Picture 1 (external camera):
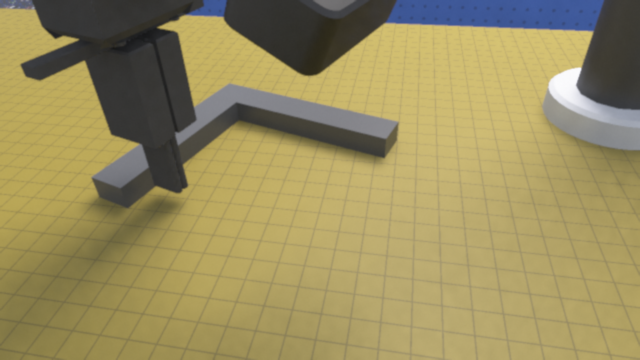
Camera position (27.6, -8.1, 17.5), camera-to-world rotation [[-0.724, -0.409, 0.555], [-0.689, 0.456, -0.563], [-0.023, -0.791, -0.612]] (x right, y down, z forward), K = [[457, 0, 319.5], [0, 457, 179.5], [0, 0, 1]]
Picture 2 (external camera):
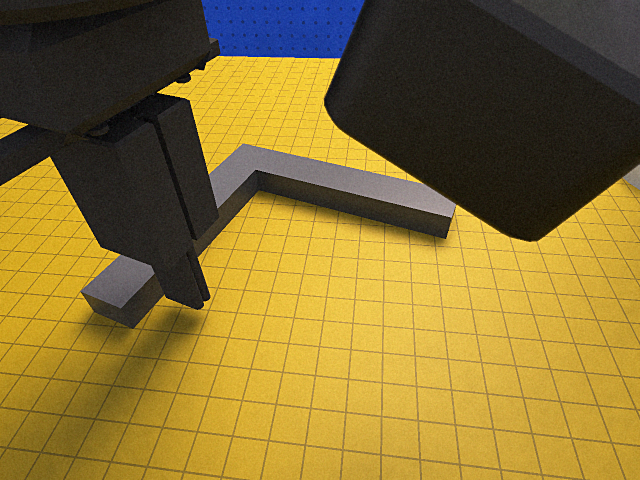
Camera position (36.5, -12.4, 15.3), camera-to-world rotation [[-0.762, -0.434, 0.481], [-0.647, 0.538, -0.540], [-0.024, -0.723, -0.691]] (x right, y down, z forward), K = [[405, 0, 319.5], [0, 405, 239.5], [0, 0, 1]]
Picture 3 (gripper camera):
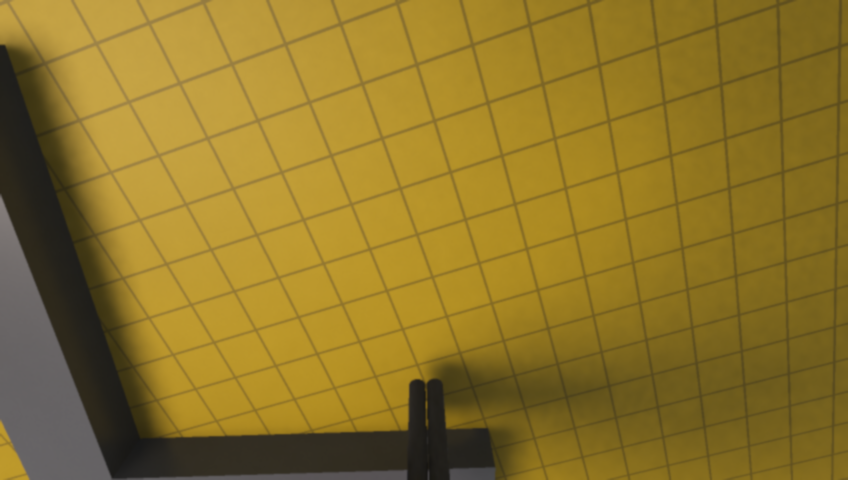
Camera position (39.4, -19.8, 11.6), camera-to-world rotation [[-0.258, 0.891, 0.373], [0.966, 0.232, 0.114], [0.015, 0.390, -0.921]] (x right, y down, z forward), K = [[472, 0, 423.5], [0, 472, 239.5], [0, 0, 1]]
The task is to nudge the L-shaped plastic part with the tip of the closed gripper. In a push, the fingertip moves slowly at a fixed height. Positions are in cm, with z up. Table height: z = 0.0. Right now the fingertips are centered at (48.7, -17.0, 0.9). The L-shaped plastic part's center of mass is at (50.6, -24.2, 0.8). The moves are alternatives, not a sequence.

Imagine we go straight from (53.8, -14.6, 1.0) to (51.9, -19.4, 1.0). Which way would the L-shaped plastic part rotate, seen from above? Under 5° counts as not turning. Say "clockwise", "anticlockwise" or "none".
anticlockwise

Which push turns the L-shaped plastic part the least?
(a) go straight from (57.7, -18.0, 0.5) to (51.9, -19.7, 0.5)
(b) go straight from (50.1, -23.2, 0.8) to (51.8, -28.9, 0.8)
(b)

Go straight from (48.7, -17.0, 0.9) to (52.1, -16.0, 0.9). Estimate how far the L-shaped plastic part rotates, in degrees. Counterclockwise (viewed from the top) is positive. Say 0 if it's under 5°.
-14

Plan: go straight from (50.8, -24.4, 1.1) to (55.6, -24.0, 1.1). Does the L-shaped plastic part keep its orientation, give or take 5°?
Yes.

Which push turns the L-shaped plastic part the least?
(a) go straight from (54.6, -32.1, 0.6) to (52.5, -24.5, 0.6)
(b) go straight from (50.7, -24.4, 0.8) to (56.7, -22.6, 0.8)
(b)

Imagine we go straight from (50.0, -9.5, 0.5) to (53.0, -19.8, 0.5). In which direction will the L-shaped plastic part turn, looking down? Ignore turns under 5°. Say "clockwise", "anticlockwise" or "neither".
clockwise

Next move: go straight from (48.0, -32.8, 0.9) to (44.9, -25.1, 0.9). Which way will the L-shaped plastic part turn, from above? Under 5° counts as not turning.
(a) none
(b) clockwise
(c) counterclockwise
b

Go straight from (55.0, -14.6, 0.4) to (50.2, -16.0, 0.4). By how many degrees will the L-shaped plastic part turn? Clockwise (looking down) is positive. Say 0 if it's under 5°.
-17

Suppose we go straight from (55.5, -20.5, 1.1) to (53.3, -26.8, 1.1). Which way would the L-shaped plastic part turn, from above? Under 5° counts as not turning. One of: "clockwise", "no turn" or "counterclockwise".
clockwise

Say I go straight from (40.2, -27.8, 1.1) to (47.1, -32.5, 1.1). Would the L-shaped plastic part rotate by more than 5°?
Yes.

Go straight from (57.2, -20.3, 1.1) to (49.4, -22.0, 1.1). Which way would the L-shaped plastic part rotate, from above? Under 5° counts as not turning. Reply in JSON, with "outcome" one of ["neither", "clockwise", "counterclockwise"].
{"outcome": "counterclockwise"}

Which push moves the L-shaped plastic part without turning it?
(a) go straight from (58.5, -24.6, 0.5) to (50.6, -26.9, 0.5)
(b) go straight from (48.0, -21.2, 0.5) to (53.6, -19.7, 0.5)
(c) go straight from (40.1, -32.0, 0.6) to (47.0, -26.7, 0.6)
(c)

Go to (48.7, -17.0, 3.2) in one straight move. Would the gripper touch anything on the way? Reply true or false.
false
